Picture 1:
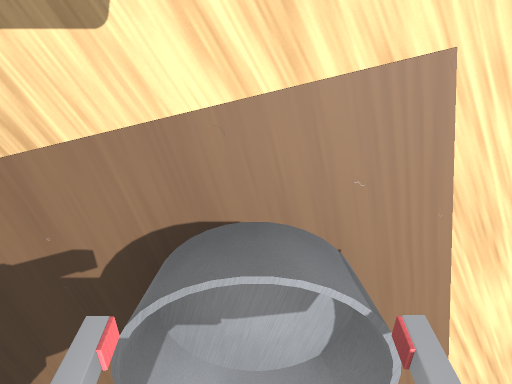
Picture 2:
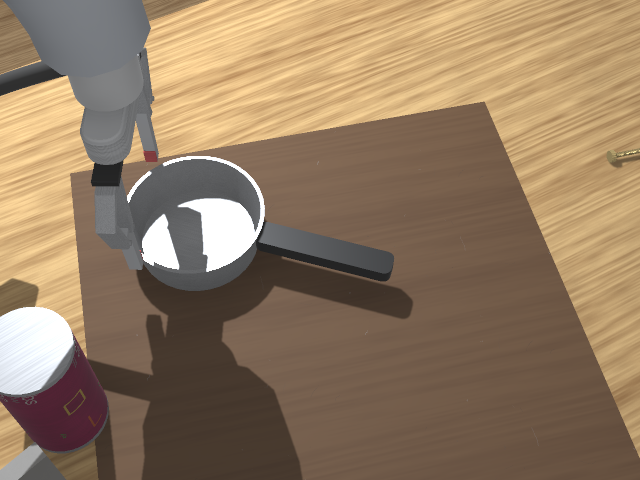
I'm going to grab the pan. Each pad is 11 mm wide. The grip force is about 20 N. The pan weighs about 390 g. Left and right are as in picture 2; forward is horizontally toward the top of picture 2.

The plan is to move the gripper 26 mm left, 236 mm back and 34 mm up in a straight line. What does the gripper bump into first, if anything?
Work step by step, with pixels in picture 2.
Path of the gripper's tip: (144, 208) to (60, 465)
Height above the table: 48 mm to 82 mm
After 90 mm, a finger hits the can at (73, 343).
Answer: The can
